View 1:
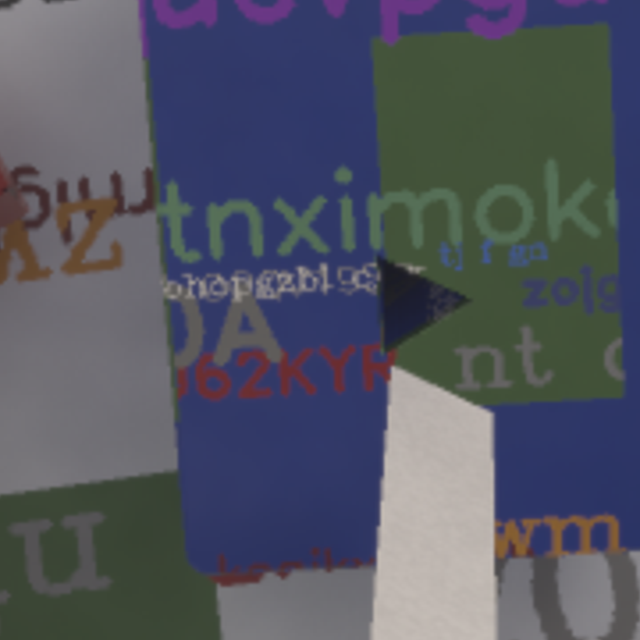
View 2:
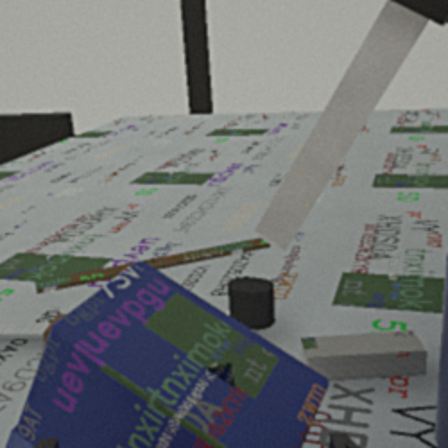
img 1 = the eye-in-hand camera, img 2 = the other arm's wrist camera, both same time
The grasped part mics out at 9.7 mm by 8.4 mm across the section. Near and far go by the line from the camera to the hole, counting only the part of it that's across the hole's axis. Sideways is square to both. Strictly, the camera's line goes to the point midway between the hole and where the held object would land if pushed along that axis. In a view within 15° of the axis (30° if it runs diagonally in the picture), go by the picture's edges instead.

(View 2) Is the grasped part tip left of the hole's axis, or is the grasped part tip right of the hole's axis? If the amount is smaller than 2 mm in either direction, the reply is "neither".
left

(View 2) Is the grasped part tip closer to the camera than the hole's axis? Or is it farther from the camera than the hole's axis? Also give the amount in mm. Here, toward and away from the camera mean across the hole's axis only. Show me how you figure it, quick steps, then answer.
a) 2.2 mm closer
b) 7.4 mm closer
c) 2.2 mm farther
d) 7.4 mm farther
View 2: tip at [273, 236], hole at [224, 373]
View 1: tip at [427, 416], hole at [410, 304]
Let g be the gap along the axis, d the offset away from view 2's camera, and s the offset to the right in view 2
s ≈ -6.8 mm
In view 2 it looks 37.2 mm out along the axis: 0.78 g + 0.63 d + 0.01 s = 37.2
In view 1 it looks 1.3 mm across the axis (right is positive): 0.99 d + 0.13 s = 1.3
Solving: g = 46.0 mm, d = 2.2 mm
=> c

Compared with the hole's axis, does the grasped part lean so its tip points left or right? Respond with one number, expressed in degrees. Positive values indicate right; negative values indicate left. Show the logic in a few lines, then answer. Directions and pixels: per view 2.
Tip at [273, 236]
50 mm back along its center line: [375, 66]
If it were straight, that would be at [369, 61]
The difference has a component of 7.9 px right
At about 4.5 px/mm, that's 7.9 / 4.5 = 1.8 mm
Its rear end leans asin(1.8 / 50) = 2° that way, so its tip points left
=> -2

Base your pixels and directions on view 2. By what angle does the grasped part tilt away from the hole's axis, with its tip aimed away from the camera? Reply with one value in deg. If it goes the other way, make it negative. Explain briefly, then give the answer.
If it were straight, the grasped part would be seen about 64° from end-on
It's seen about 62° from end-on
Its rear end leans 64 - 62 = 2° closer to the camera, so its tip points farther from the camera
=> 2
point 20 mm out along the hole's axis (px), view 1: [411, 377]
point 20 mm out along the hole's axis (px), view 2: [252, 325]
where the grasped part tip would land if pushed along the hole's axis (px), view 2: [207, 357]
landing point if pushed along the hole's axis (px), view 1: [422, 239]
